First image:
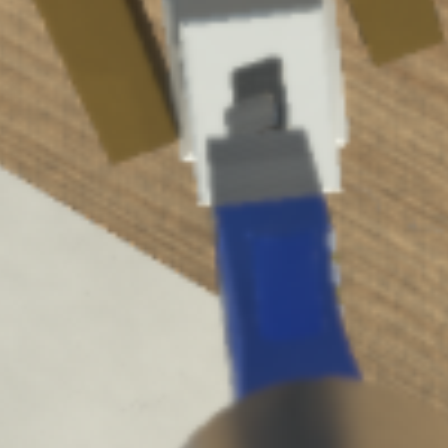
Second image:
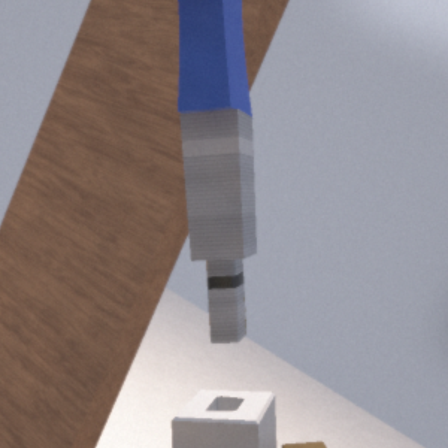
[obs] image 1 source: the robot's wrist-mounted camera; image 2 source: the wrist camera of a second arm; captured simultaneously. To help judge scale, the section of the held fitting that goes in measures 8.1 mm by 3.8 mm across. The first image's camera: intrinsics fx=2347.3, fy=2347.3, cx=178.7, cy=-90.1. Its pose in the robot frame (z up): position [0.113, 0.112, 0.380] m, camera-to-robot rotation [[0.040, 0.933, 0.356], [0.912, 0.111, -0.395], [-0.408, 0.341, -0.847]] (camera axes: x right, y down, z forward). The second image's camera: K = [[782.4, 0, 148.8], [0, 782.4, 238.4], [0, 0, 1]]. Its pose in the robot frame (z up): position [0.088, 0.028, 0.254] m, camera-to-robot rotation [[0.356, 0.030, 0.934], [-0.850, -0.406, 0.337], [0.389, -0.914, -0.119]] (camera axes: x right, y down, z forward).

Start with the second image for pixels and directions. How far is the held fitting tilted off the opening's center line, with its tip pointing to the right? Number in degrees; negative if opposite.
1
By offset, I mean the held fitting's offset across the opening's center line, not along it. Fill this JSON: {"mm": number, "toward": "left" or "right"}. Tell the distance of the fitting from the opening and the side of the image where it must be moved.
{"mm": 0.8, "toward": "left"}
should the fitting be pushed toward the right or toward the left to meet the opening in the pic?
toward the left
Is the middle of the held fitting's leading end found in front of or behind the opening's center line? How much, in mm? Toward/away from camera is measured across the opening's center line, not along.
1.0 mm in front
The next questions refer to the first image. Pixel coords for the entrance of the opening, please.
(261, 107)
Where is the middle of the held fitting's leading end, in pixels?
(252, 143)
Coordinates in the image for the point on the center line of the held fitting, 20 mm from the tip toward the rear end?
(271, 252)
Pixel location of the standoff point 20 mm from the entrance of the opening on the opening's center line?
(274, 208)
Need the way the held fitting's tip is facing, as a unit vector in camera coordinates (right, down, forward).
[-0.03, -0.27, 0.96]
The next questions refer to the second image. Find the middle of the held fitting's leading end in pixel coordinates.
(229, 338)
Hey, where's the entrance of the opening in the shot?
(225, 403)
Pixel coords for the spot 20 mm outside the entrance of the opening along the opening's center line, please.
(221, 260)
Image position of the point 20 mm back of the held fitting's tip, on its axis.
(221, 193)
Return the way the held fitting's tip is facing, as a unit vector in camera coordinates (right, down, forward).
[0.06, 1.00, 0.04]
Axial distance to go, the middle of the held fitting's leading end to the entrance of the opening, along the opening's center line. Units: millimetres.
9.3 mm
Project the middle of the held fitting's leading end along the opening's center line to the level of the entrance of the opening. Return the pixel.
(231, 405)
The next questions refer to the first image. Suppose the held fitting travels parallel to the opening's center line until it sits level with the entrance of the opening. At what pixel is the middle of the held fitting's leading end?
(247, 99)
